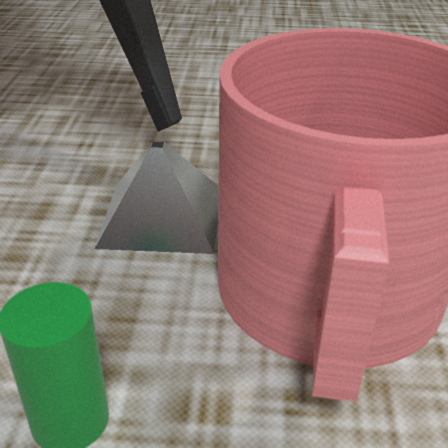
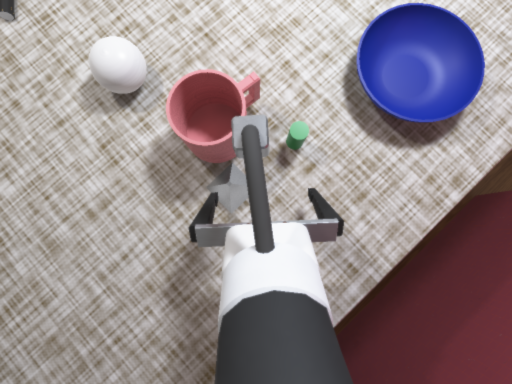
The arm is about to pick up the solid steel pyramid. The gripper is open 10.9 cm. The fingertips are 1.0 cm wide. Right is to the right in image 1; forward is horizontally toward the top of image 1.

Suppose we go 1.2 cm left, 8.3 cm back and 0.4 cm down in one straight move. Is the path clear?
No.
